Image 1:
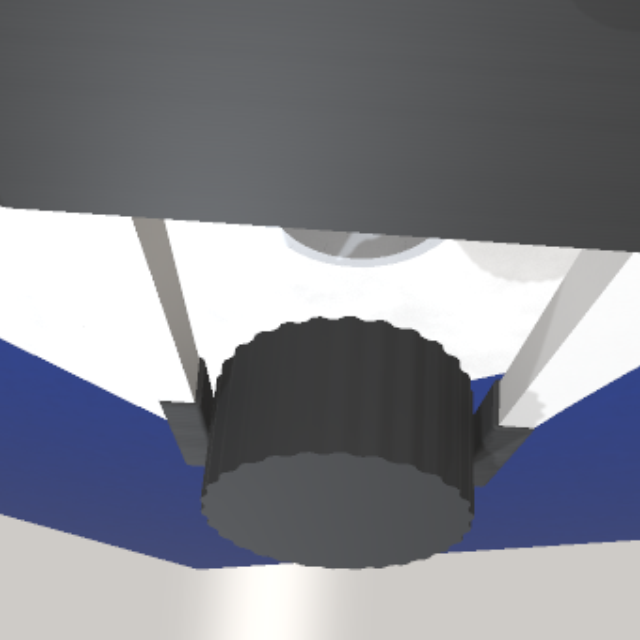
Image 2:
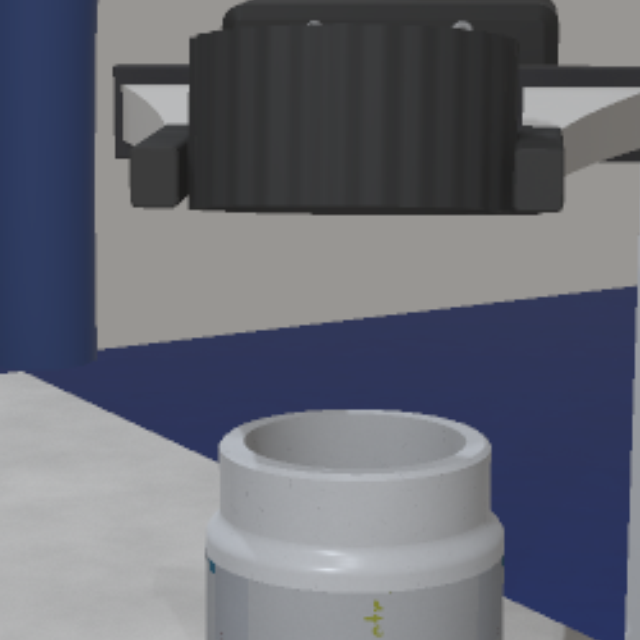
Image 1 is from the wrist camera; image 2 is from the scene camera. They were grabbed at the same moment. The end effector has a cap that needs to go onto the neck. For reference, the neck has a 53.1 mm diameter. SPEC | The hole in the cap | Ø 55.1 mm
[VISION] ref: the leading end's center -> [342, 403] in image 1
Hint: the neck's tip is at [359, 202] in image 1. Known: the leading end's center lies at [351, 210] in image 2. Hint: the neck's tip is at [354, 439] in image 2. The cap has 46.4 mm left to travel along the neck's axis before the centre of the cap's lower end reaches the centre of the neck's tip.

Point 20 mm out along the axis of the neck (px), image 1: [353, 279]
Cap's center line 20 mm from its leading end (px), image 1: [337, 477]
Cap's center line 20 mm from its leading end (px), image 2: [352, 102]
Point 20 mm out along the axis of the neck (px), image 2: [355, 339]
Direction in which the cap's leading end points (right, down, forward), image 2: [-0.01, 1.00, 0.06]
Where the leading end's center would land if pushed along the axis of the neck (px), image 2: [350, 452]
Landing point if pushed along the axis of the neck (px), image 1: [354, 228]

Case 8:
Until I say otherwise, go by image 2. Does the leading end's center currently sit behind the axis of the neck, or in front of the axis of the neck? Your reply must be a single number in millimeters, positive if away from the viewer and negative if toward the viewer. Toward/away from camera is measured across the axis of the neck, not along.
-9

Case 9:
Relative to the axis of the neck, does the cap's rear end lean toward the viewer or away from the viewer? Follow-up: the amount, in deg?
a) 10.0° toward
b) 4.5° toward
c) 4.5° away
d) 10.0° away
d

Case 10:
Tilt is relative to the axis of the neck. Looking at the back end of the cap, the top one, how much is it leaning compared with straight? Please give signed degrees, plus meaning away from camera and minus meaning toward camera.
+10.0°

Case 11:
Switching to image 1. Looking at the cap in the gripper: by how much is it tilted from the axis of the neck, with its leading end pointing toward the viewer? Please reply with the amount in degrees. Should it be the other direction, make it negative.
-10.0

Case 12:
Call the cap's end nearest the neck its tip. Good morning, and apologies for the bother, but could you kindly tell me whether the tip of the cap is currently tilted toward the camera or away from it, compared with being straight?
Away

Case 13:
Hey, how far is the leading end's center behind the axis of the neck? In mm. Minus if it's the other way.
9

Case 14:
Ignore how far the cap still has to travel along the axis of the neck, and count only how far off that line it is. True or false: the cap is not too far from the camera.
False
